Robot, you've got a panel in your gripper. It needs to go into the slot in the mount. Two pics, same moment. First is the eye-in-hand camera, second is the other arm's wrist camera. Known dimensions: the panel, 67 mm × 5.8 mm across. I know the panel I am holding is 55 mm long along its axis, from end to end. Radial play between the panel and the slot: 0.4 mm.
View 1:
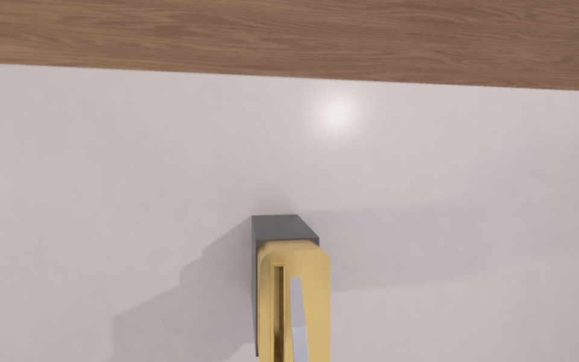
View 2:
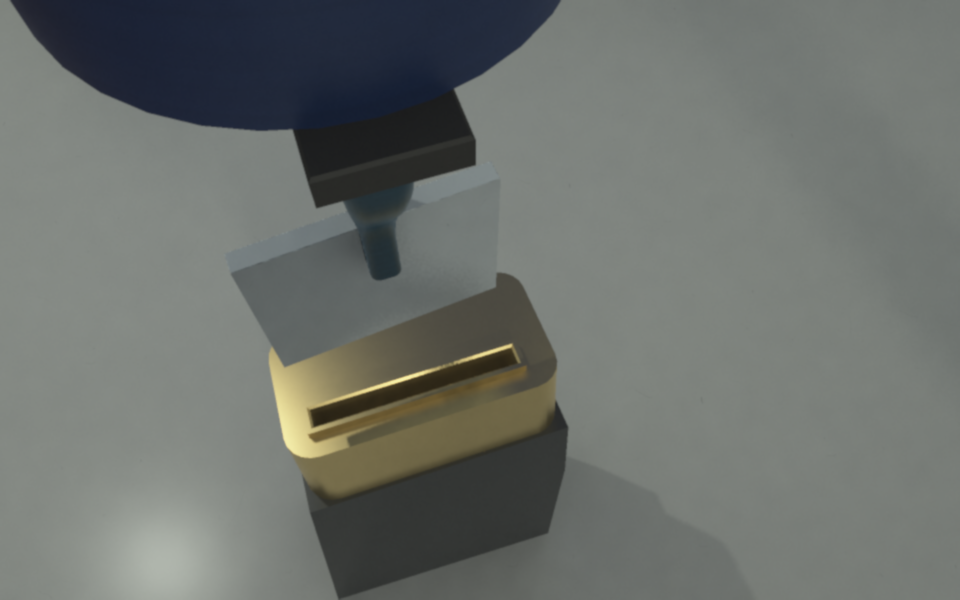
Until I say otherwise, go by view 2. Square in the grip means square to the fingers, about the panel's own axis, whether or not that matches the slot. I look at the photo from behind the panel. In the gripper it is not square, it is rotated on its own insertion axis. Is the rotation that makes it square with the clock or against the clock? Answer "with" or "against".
with
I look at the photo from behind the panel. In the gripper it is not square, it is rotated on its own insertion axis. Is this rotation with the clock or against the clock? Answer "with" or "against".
against
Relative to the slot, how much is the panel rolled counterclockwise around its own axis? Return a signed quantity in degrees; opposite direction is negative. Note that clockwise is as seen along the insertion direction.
5
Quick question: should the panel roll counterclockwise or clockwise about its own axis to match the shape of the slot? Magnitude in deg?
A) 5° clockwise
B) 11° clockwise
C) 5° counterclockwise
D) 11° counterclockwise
A
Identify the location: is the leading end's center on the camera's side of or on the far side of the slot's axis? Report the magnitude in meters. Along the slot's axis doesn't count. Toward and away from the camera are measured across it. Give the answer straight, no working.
Far side, 0.0088 m
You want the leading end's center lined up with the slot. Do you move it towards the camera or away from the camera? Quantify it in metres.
Towards, 0.0088 m
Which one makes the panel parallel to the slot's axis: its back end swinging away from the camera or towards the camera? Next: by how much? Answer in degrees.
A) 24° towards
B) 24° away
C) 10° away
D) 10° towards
C
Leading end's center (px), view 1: (300, 333)
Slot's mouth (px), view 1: (279, 316)
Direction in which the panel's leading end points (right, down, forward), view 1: [0.00, 0.00, 1.00]
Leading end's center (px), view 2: (389, 318)
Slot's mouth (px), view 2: (414, 384)
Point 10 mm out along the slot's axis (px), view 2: (411, 368)
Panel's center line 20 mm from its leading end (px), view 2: (382, 286)
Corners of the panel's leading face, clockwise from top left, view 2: (278, 350), (488, 272), (495, 287), (284, 367)
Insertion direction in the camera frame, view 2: [0.05, 0.60, 0.80]
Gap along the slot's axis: 0.0257 m
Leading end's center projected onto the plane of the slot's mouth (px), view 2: (401, 364)
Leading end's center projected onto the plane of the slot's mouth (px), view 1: (292, 312)
